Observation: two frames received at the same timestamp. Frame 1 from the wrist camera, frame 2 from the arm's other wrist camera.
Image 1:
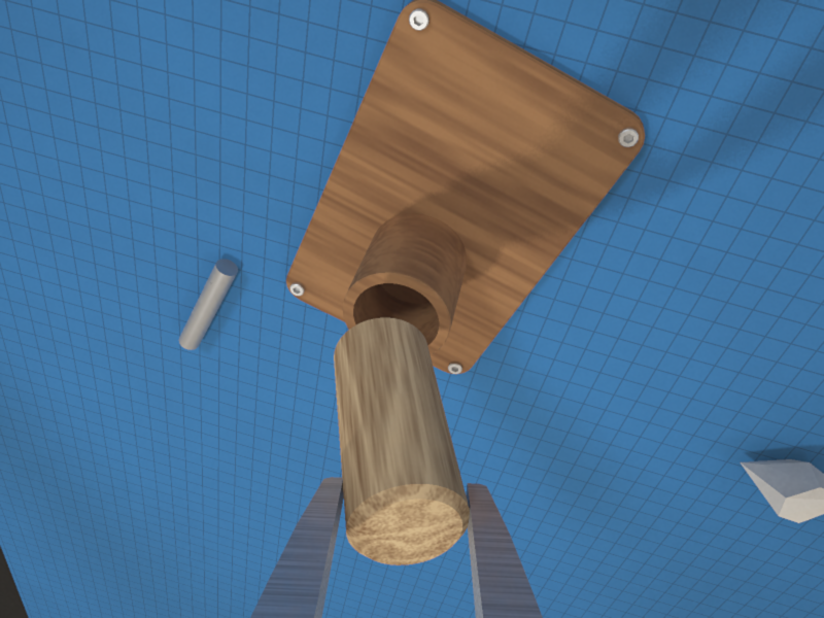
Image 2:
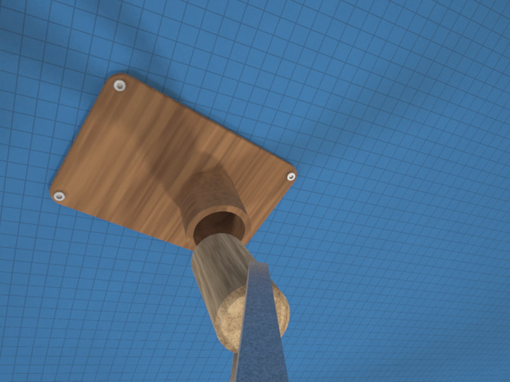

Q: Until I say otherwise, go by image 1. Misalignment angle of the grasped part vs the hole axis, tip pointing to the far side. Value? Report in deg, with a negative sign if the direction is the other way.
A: 7
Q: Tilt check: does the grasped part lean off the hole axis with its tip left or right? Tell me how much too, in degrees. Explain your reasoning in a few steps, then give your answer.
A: Tip at [380, 351]
50 mm back along its center line: [405, 502]
If it were straight, that would be at [324, 504]
The difference has a component of 74.8 px right
At about 4.74 px/mm, that's 74.8 / 4.74 = 15.8 mm
Its tail end leans asin(15.8 / 50) = 18° that way, so its tip points left
So: left, 18°
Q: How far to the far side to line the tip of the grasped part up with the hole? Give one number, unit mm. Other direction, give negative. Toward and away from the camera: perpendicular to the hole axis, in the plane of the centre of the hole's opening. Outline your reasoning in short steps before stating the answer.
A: Image 1: tip at [380, 351], hole at [395, 319]
Image 2: tip at [218, 258], hole at [219, 233]
Let g be the gap along the axis, d the offset away from image 1's camera, and s the offset to the right in image 1
s ≈ -1.0 mm
In image 1 it looks 9.4 mm out along the axis: 0.65 g + 0.76 d = 9.4
In image 2 it looks -4.0 mm across the axis (right is positive): 0.78 d + 0.62 s = -4.0
Solving: g = 19.5 mm, d = -4.3 mm
So: 4.3
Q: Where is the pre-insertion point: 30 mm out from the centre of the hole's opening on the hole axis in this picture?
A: [370, 389]
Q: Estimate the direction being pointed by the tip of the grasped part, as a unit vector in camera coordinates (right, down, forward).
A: [-0.14, -0.58, 0.80]
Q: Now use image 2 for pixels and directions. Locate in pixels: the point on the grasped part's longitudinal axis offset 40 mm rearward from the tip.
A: [241, 298]
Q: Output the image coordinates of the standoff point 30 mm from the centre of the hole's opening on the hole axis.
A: [233, 274]
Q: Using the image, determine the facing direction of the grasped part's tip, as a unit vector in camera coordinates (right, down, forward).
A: [-0.29, -0.20, 0.94]
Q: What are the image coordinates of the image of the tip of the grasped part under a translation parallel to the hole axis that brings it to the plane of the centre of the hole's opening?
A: [210, 232]
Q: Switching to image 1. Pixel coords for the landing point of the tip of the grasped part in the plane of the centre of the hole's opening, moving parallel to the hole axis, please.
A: [396, 307]
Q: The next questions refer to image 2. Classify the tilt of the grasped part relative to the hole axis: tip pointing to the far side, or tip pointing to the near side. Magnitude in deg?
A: far side, 19°
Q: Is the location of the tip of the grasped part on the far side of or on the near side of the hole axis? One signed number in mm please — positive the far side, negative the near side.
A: -1.9
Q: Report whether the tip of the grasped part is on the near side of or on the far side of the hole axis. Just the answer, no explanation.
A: near side
